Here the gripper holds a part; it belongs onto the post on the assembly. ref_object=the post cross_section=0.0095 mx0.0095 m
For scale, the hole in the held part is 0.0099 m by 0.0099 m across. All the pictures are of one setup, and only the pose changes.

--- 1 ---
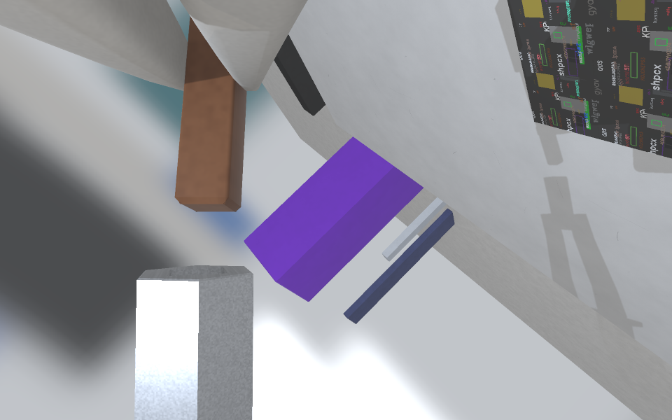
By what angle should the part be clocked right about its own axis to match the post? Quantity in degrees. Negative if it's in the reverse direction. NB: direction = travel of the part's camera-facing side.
-21.3
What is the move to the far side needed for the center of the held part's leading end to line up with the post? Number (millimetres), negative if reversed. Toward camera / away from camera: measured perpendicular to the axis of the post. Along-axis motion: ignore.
-4
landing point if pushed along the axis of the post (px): [201, 211]

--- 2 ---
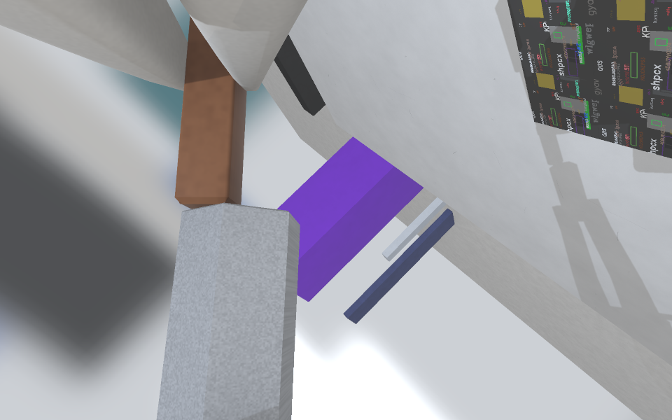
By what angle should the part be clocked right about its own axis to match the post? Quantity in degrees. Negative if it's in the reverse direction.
+4.1
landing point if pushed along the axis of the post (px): [245, 209]

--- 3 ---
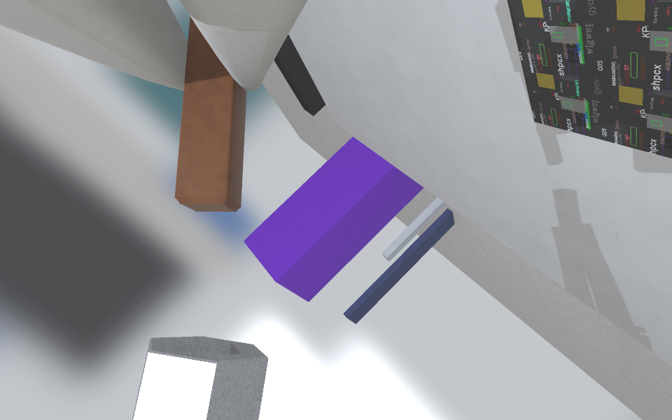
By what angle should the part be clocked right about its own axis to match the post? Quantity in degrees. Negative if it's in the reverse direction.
-25.3
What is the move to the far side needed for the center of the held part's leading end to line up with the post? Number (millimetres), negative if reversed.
-1
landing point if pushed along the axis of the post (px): [217, 209]
